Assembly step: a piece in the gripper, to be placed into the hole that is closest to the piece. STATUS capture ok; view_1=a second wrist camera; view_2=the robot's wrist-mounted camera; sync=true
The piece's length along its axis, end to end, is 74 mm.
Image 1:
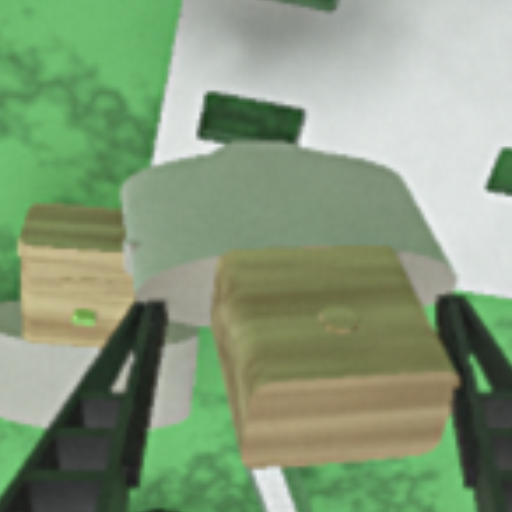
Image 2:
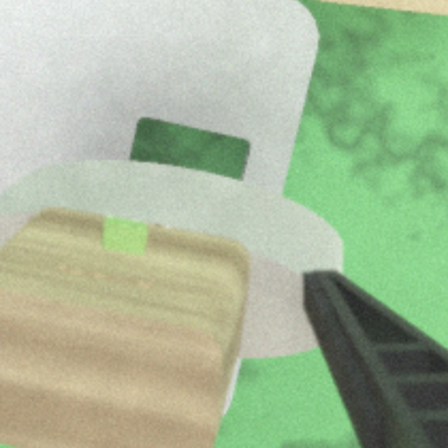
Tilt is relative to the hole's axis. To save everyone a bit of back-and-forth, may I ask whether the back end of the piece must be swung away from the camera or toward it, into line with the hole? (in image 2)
Away
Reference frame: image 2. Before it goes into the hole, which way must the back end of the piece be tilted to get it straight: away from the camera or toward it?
The back end must be tilted 2° away from the camera.
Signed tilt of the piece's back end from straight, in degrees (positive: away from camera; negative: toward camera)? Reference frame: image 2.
-2°
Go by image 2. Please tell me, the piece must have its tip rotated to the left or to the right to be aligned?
To the left.
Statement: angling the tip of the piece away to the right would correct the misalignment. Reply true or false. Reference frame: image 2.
false
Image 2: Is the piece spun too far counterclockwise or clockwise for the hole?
Counterclockwise
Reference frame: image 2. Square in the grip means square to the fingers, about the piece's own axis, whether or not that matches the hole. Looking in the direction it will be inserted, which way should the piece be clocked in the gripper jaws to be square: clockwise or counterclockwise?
Counterclockwise
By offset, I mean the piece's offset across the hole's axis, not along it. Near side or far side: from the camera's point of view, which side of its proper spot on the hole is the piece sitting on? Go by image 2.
Far side
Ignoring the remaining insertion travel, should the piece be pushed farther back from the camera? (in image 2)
No.
